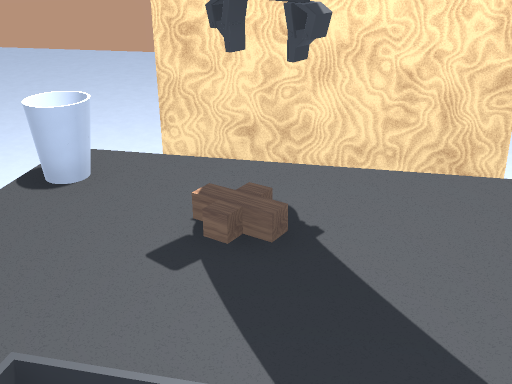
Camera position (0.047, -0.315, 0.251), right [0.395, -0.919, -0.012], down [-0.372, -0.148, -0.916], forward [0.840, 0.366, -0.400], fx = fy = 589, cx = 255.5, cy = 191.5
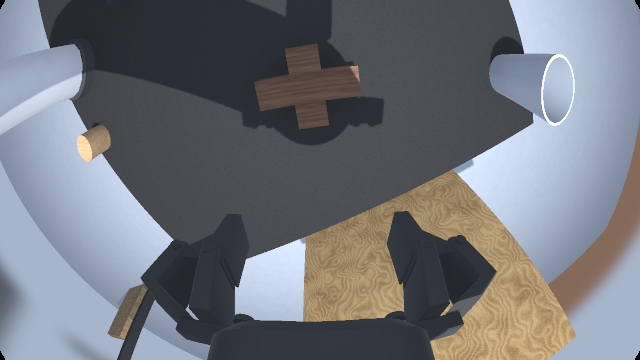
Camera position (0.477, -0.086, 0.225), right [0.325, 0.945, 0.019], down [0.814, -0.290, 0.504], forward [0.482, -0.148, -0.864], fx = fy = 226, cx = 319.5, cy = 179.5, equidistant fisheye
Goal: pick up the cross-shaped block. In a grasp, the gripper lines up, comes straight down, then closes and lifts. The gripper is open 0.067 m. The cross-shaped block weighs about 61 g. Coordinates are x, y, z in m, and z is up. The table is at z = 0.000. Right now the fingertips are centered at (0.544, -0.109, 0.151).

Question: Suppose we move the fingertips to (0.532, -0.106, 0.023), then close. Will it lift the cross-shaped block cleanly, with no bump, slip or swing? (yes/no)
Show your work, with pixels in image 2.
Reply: Open fingertips: (279, 125) and (351, 124)
Their height above the table: 0.023 m
Way in: clear.
The fingers overlap it by 0.004 m from their tips.
Width at the pads: 0.028 m
Once gripped, the pads press on it about 5° from head-on.
Weight: about 61 g
Center of mass: (308, 85), 0.032 m horizontally from the middle of where it's gripped
The pads can hold that.
Answer: yes

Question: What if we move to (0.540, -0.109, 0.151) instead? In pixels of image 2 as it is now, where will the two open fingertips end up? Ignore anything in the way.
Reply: (242, 225) and (389, 223)

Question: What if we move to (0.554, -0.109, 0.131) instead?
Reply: (262, 219) and (383, 217)

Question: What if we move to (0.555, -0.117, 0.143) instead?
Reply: (246, 238) and (374, 236)

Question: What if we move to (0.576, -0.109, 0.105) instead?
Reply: (283, 218) and (378, 216)
